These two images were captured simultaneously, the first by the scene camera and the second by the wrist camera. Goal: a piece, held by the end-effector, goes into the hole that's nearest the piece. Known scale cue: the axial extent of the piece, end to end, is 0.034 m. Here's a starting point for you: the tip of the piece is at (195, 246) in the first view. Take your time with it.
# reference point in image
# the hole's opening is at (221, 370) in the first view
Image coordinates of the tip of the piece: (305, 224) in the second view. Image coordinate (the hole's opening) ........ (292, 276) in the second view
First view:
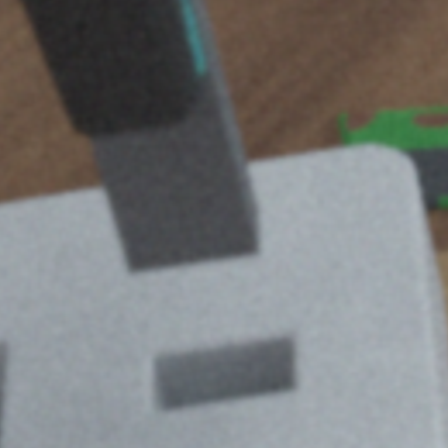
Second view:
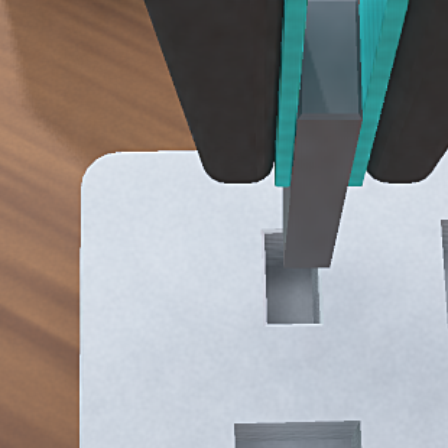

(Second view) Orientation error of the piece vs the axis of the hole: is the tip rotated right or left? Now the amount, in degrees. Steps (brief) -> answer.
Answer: Tip at (305, 224)
30 mm back along its center line: (325, 83)
If it were straight, that would be at (325, 83)
The difference has a component of 0.0 px left
At about 11.59 px/mm, that's 0.0 / 11.59 = 0.0 mm
Its tail end leans asin(0.0 / 30) = 0° that way
So: 0°
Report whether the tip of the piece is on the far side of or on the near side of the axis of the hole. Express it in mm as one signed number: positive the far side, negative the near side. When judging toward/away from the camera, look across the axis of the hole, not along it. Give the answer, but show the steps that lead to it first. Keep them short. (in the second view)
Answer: The second view: tip at (305, 224), hole at (292, 276)
The first view: tip at (195, 246), hole at (221, 370)
Let g be the gap along the axis, d the offset away from the second view's camera, and s the offset to the right in the second view
s ≈ 0.8 mm
In the second view it looks 6.1 mm out along the axis: 0.35 g + 0.94 d - 0.01 s = 6.1
In the first view it looks 10.2 mm out along the axis: 0.74 g - 0.23 d - 0.63 s = 10.2
Solving: g = 14.8 mm, d = 1.0 mm
So: 1.0
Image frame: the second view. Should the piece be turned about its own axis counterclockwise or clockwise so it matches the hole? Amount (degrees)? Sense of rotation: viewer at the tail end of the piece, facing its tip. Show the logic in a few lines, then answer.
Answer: Across its tip, its midline runs from (282, 224) to (328, 224)
Matched to the hole, that would run from (282, 224) to (328, 223)
So it's rolled about 1° clockwise
So: 1° counterclockwise
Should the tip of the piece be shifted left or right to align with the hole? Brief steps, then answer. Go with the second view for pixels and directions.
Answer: Tip at (305, 224), hole at (292, 276)
Gap along the axis ≈ 14.7 mm
Pushed straight in, it lands at (299, 269)
Its miss has a component of 6.1 px right
Scale that way ≈ 7.72 px/mm
Offset = 6.1 / 7.72 = 0.8 mm
So: left
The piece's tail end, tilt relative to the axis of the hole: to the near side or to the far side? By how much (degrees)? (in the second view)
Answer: 0°
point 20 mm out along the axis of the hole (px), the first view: (171, 190)
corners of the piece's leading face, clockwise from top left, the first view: (132, 234), (260, 215), (260, 258), (129, 277)
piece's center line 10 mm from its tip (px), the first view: (169, 152)
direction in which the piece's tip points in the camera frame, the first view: [0.23, 0.85, 0.47]
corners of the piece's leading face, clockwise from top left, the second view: (282, 180), (327, 179), (329, 269), (283, 269)
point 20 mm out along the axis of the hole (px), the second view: (300, 212)
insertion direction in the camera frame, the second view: [-0.01, 0.19, 0.98]
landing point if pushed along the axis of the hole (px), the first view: (232, 376)
